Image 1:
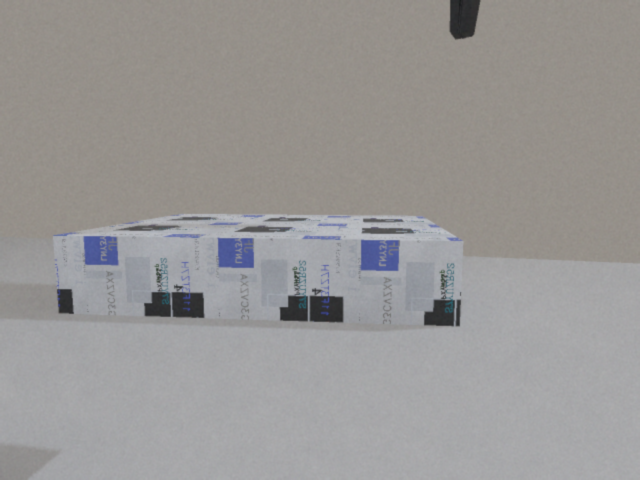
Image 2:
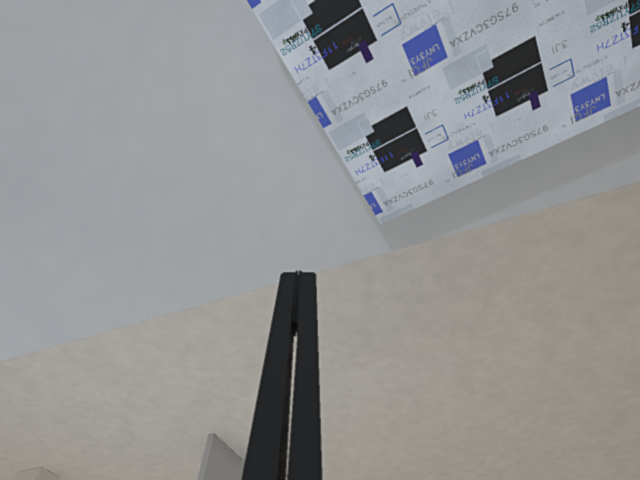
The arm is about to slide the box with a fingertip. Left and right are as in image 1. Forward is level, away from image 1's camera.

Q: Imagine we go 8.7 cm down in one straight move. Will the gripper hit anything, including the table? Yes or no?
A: No
